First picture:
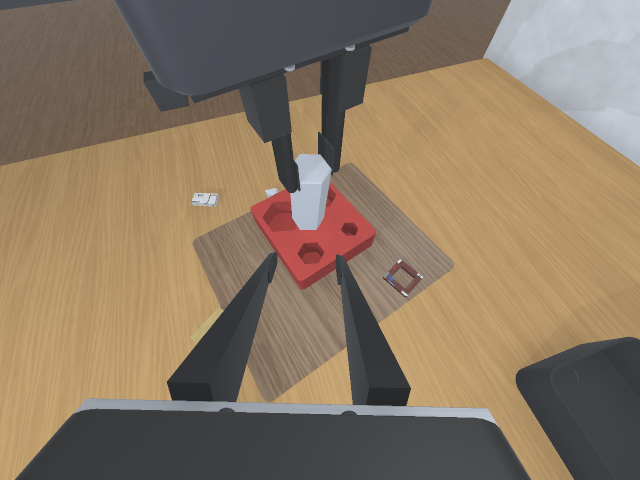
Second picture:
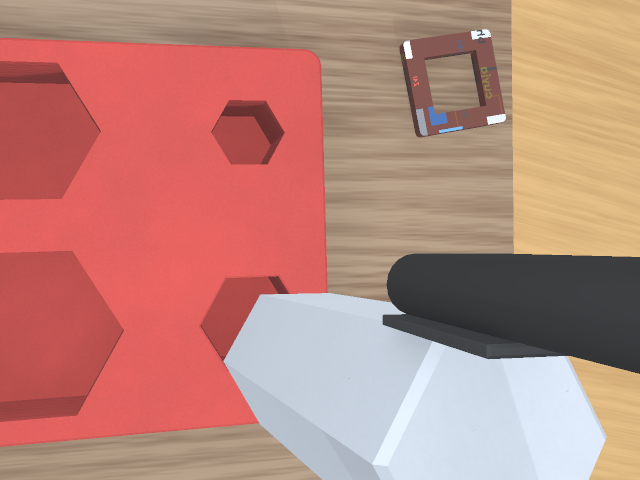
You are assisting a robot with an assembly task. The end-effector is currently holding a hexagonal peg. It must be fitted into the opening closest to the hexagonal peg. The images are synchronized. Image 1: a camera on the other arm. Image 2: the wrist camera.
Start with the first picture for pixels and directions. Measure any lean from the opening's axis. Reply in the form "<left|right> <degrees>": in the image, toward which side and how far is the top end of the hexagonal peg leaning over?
right 4
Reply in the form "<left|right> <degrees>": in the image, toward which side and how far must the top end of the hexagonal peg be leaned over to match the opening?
left 4
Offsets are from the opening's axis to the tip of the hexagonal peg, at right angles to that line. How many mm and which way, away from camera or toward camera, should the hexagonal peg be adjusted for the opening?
1.6 mm toward the camera.
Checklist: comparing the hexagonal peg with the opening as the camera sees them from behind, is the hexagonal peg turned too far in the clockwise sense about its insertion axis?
Yes
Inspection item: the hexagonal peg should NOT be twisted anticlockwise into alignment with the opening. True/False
False
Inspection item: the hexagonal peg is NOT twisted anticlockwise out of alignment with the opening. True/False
True
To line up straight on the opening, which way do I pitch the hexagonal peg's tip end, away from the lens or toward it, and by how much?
Toward the lens, 6°
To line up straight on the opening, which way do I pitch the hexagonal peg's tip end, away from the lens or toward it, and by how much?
Toward the lens, 6°
